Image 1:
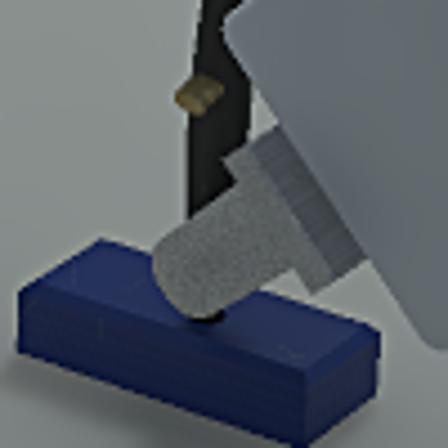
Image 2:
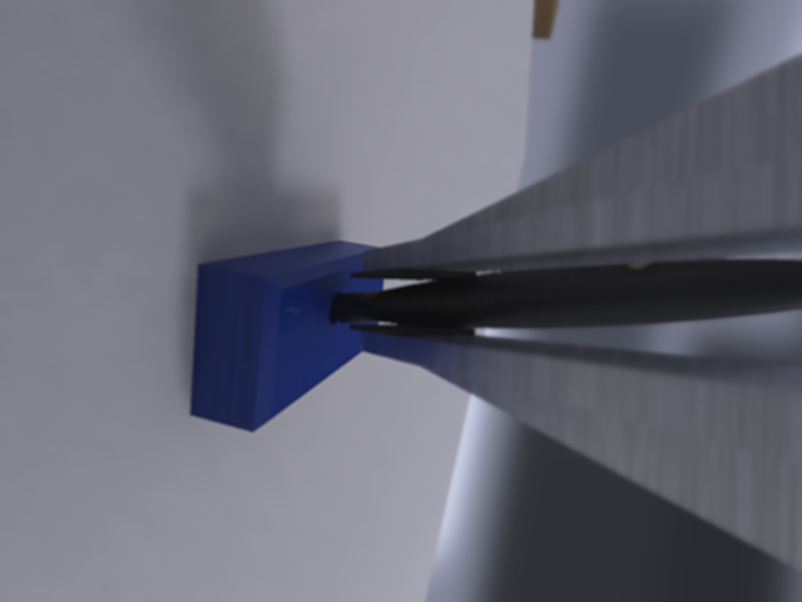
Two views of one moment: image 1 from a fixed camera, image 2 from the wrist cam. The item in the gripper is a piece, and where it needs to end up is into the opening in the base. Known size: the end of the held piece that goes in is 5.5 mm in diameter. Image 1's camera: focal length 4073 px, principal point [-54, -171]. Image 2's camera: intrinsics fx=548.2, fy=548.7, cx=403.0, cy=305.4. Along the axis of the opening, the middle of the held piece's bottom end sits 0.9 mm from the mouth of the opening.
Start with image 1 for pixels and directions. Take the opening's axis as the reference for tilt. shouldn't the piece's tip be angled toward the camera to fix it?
yes
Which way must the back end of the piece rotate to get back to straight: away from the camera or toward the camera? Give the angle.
Away from the camera, 18°
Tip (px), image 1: [205, 309]
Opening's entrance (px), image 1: [206, 315]
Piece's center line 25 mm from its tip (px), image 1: [213, 190]
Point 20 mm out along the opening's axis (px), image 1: [213, 197]
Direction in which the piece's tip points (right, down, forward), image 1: [-0.01, 0.79, 0.61]
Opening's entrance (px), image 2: [336, 308]
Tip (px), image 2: [341, 308]
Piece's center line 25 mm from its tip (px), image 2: [474, 301]
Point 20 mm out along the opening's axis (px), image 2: [444, 330]
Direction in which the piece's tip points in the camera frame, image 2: [-0.90, 0.05, 0.43]
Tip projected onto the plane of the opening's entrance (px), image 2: [336, 307]
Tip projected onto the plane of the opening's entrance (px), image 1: [204, 314]
